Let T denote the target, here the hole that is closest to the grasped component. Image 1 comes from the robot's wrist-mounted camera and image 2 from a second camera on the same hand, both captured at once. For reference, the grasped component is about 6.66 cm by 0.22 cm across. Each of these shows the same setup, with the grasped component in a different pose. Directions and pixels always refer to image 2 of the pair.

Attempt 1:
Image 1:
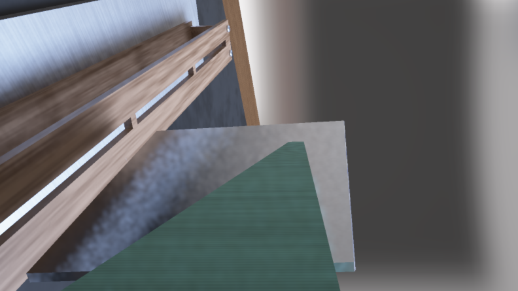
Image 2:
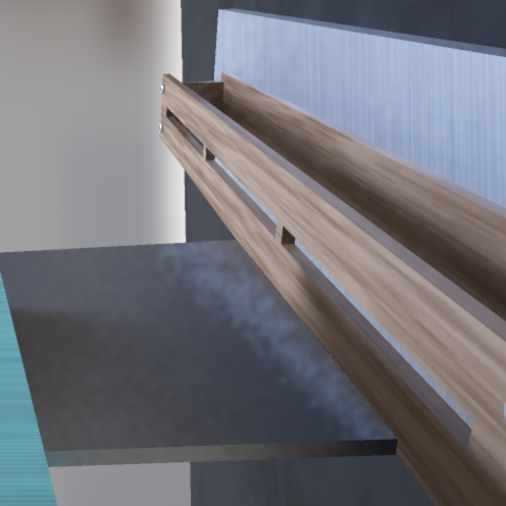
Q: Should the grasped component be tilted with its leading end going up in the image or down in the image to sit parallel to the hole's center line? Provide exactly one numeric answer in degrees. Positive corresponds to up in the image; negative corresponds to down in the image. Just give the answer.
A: -2
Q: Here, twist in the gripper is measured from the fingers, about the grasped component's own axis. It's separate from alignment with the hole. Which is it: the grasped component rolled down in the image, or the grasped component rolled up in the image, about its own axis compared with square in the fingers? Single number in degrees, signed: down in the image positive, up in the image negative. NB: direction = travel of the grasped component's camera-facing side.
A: -1
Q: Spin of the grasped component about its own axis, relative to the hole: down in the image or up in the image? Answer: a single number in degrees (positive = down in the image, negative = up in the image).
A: -1

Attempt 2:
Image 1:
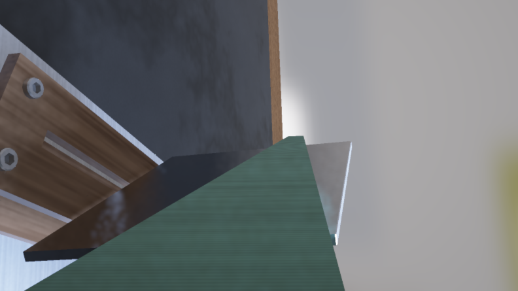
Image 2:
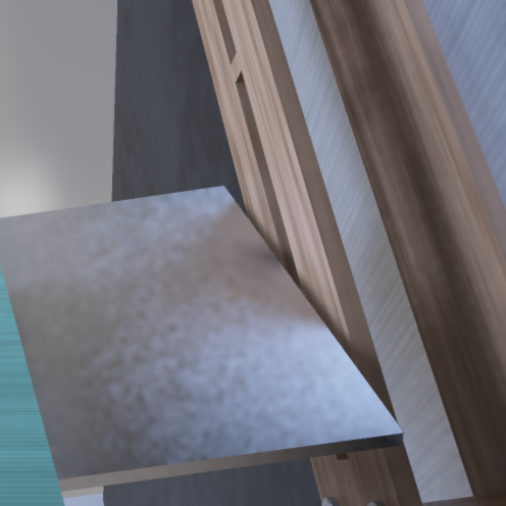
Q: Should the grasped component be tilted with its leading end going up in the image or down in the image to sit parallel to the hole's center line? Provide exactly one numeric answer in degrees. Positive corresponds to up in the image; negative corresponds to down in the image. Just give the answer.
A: -1
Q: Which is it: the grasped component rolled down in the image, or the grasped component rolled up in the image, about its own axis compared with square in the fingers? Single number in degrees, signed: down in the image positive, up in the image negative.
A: 10
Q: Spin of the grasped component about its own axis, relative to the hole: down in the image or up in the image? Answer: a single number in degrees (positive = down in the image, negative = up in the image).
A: -40

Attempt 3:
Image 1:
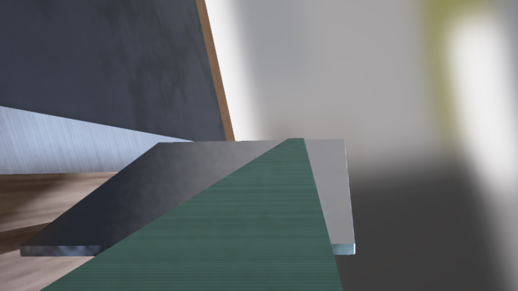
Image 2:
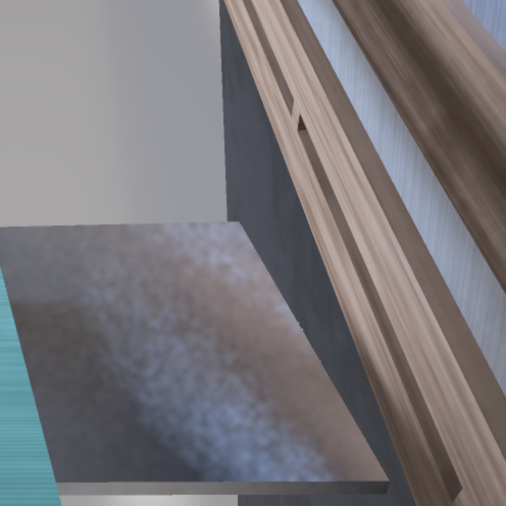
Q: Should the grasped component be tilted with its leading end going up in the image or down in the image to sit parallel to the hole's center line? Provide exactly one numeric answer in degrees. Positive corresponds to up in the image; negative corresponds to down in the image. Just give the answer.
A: 5
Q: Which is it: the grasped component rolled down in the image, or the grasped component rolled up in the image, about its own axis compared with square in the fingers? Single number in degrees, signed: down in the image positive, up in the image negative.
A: 7
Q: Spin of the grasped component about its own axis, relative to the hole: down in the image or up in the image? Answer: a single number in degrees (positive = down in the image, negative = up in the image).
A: -20
